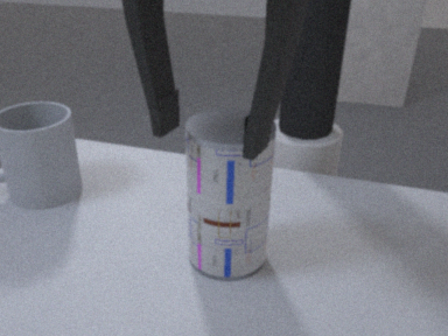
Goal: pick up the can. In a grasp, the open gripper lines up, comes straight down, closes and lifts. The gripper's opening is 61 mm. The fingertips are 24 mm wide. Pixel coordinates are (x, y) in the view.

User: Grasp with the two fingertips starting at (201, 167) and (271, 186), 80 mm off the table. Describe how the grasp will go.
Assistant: A finger hits the can on the way in.
